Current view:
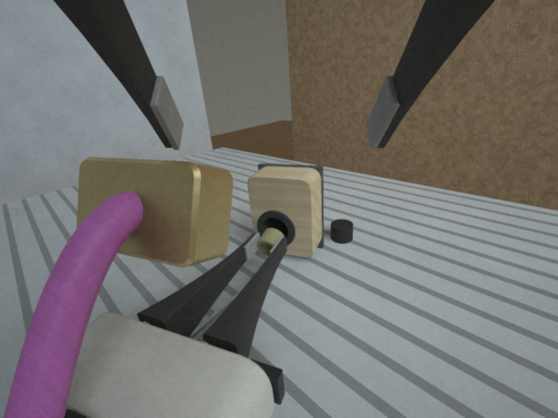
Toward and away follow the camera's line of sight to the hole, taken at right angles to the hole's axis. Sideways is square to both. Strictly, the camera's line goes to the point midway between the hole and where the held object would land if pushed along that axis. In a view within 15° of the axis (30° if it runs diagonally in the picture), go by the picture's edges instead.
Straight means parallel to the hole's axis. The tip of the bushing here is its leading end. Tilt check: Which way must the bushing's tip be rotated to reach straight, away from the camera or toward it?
The tip must be rotated 12.9° away from the camera.
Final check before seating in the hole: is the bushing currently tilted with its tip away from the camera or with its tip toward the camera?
It is tilted with its tip 12.9° toward the camera.
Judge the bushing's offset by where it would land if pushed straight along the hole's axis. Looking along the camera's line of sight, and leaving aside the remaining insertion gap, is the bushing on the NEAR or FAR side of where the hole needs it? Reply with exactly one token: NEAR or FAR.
NEAR
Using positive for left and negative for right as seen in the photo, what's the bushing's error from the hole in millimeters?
-2.9 mm
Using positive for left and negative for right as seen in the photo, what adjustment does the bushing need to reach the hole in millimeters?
+2.9 mm
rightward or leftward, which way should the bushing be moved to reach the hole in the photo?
leftward
